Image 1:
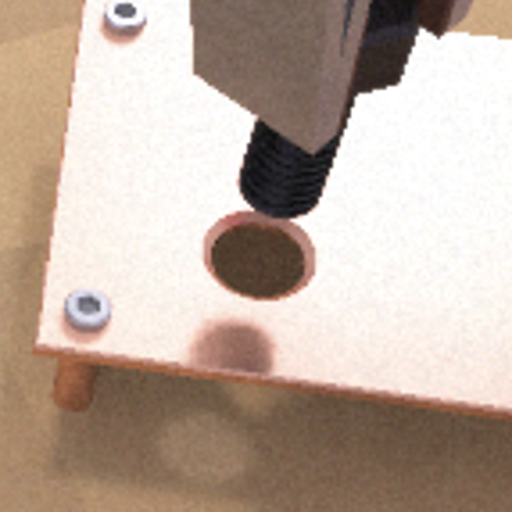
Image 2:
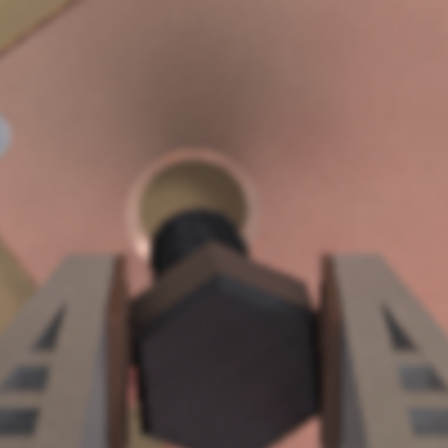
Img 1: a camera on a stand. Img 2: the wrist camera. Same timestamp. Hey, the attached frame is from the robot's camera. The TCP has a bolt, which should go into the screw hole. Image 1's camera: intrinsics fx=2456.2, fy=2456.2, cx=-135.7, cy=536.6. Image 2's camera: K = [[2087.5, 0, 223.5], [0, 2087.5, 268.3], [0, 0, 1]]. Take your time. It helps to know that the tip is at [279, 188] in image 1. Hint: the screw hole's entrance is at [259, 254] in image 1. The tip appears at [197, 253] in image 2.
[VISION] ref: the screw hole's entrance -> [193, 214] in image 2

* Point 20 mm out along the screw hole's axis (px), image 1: [289, 140]
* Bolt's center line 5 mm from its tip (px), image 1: [288, 158]
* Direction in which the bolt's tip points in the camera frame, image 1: [-0.08, 0.55, 0.83]
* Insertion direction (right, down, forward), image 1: [-0.03, 0.53, 0.85]
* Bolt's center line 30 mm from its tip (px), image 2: [228, 371]
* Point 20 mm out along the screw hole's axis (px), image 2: [199, 276]
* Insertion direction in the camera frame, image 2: [-0.04, -0.31, 0.95]
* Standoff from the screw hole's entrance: 12.2 mm
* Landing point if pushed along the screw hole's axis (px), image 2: [193, 216]
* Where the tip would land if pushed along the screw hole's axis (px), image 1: [261, 255]

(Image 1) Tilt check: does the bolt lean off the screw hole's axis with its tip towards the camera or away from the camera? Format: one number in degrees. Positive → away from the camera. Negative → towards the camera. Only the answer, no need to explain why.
-2.1

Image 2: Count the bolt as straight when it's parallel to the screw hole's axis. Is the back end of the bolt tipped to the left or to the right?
right
